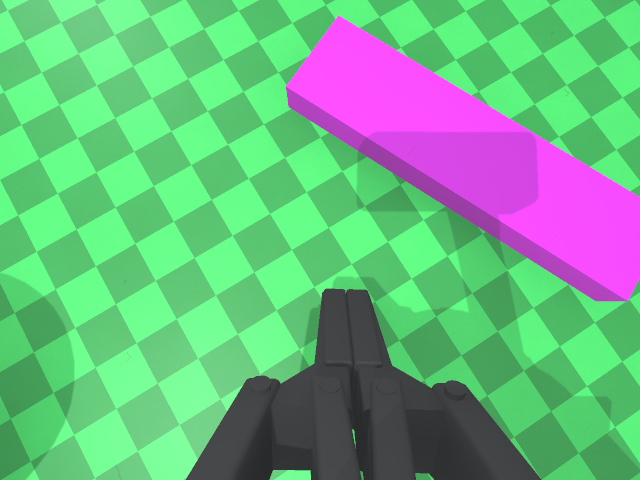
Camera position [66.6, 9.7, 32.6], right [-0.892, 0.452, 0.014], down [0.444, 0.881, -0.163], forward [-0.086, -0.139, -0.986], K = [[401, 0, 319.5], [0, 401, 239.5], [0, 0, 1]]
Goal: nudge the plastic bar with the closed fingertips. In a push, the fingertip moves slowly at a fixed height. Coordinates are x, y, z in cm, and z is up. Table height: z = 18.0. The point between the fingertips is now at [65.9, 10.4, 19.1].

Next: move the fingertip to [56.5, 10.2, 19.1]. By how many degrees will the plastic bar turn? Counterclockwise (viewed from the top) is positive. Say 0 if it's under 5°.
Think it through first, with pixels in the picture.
The push goes from [344, 317] to [577, 188].
In the picture, it goes mostly right.
The center of mass is at [467, 158]. Projected to the push's height, it's at [470, 154].
The push's line passes below the center of mass.
Pushing right, below the center of mass, turns it counterclockwise.
Answer: 26

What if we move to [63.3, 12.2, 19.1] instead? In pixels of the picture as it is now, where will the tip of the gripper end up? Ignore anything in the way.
[440, 330]

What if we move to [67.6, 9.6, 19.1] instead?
[287, 316]
